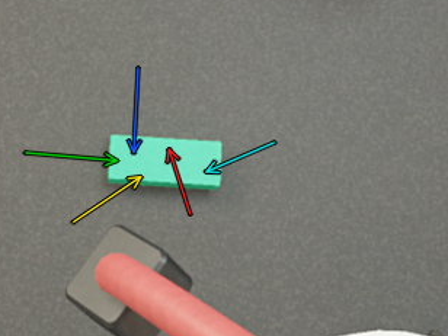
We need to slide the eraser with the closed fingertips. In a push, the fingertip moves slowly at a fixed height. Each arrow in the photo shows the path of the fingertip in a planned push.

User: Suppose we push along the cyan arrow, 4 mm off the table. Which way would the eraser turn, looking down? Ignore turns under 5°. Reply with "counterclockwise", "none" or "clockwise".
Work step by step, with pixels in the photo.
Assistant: The push goes from (274, 142) to (206, 171).
In the photo, it goes mostly left.
The center of mass is at (164, 162).
The push's line passes below the center of mass.
Pushing left, below the center of mass, turns it clockwise.
Answer: clockwise
